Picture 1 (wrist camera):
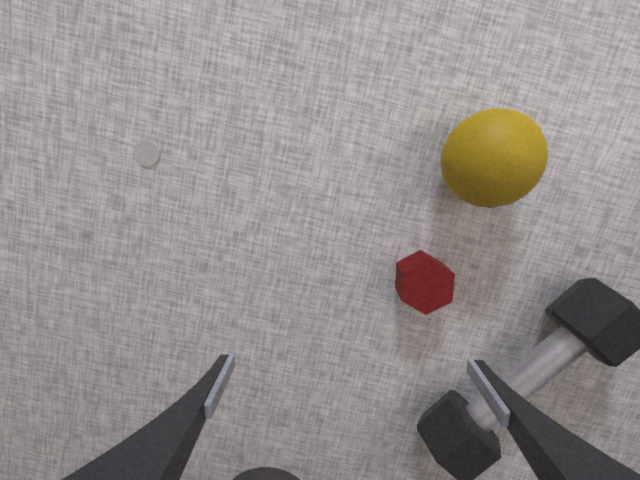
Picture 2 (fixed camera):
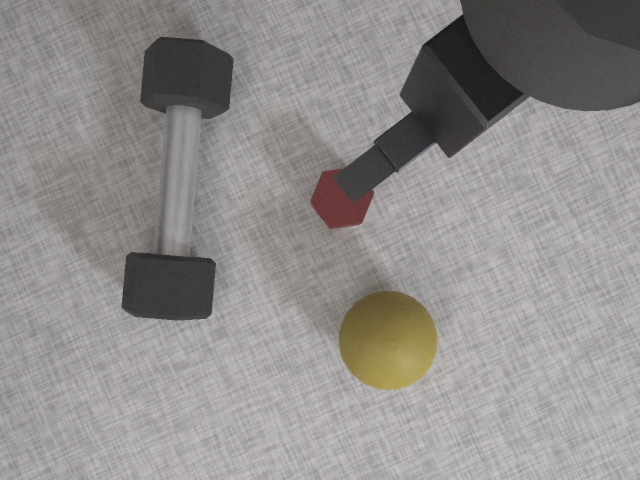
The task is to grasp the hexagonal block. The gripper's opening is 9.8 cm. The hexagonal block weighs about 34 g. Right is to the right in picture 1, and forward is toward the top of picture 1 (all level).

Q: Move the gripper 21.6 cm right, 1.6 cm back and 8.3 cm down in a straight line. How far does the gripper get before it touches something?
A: All the way
